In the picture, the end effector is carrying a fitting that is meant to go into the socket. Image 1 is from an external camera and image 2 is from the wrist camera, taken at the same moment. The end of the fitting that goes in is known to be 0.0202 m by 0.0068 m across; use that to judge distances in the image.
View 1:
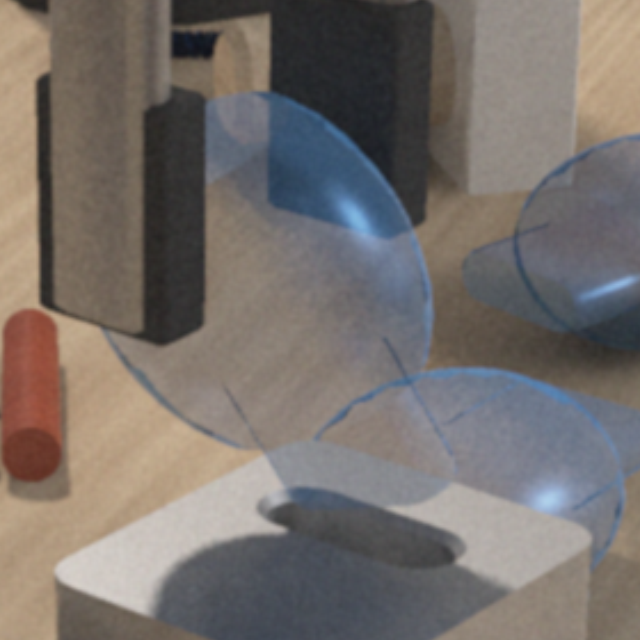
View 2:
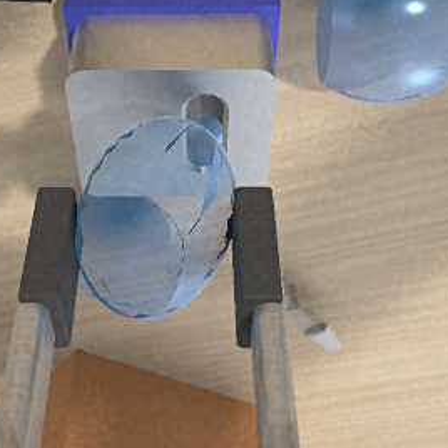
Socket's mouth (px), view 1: [359, 527]
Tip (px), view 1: [376, 487]
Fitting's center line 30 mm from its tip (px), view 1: [227, 234]
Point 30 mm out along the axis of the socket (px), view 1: [367, 235]
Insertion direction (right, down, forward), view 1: [0.03, 0.88, 0.47]
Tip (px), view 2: [205, 158]
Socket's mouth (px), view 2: [204, 135]
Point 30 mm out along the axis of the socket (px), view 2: [207, 252]
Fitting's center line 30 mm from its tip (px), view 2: [149, 227]
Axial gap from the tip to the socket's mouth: 0.48 cm
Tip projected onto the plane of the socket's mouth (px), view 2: [205, 141]
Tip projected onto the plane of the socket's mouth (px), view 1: [375, 532]
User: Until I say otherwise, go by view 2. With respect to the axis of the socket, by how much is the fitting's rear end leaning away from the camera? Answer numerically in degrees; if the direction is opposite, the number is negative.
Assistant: -22
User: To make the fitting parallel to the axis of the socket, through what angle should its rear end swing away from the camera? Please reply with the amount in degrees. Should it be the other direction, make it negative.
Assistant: 22
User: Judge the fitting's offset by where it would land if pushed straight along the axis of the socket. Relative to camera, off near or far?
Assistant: Far
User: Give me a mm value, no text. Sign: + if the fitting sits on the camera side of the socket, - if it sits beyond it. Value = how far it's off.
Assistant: -1.8
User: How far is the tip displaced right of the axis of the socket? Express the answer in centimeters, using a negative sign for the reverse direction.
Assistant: 0.00
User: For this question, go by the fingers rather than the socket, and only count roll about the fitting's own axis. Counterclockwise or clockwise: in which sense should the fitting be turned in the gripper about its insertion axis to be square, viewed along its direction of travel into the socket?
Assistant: Counterclockwise
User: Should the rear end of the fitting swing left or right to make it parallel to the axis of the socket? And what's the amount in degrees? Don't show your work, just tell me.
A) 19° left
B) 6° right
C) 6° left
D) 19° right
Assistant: D
